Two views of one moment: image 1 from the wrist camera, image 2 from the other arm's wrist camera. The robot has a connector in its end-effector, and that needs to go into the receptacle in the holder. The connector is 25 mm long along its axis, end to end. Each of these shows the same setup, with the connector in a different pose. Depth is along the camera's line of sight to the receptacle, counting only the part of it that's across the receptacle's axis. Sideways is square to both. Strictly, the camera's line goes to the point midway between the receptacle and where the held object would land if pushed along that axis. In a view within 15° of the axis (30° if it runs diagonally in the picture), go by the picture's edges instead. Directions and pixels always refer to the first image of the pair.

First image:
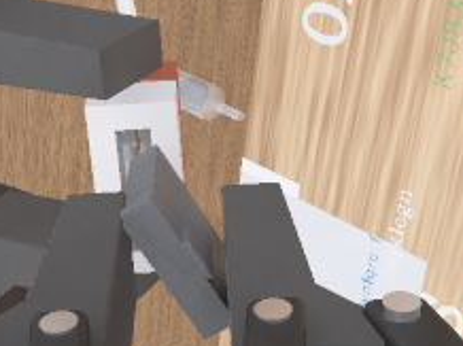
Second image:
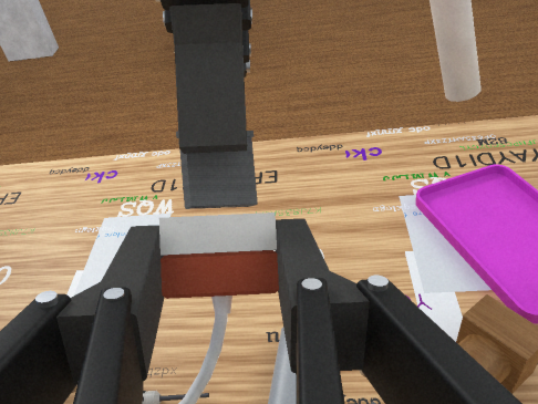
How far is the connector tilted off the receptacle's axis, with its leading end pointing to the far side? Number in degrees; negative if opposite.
2
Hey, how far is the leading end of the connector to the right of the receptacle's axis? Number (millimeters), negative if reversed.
8
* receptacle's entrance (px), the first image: [138, 192]

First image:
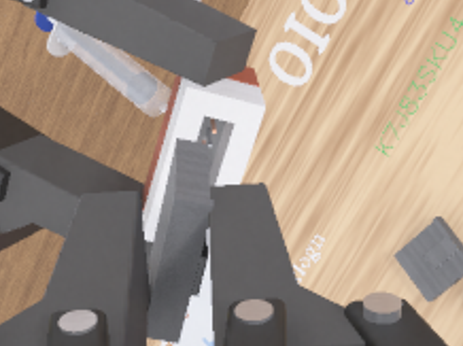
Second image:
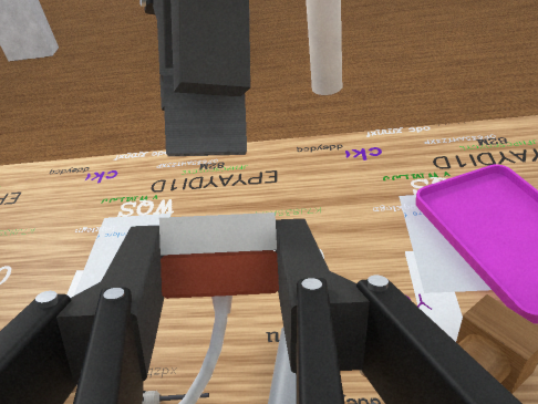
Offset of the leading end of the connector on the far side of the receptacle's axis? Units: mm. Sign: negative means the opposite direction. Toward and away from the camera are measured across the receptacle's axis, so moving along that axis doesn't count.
-4
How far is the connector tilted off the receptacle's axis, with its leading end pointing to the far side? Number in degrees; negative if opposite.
0
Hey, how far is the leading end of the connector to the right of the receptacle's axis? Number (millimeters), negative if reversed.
-5
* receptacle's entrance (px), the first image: [202, 175]

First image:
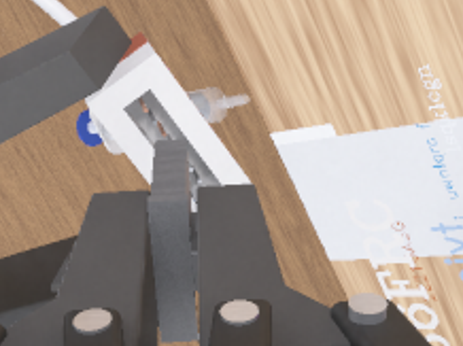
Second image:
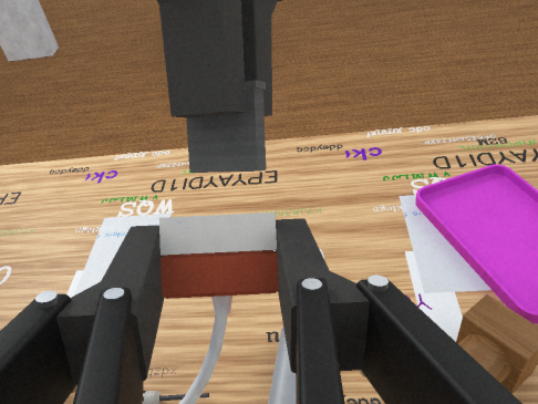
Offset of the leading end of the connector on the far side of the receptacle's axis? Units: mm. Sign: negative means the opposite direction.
4
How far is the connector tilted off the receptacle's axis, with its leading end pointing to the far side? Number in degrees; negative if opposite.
-2
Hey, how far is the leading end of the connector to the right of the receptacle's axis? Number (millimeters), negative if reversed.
-4
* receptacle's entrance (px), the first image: [174, 148]
